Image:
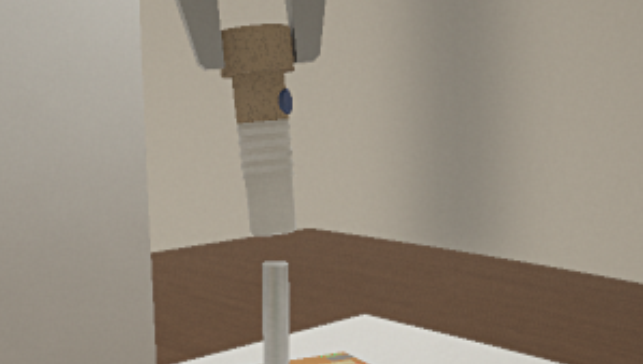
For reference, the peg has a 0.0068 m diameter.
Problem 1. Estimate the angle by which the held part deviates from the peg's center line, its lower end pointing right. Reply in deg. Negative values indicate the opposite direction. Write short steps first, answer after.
Lower end at (273, 232)
50 mm back along its center line: (253, 35)
If it were straight, that would be at (268, 33)
The difference has a component of 14.8 px left
At about 4.04 px/mm, that's 14.8 / 4.04 = 3.7 mm
Its rear end leans asin(3.7 / 50) = 4° that way, so its lower end points right
Answer: 4
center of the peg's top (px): (275, 263)
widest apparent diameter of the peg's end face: 27 px
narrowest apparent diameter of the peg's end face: 5 px
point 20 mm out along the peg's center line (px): (273, 185)
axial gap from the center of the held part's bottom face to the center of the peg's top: 7.9 mm
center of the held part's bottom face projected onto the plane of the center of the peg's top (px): (274, 262)
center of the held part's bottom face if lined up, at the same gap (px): (274, 233)
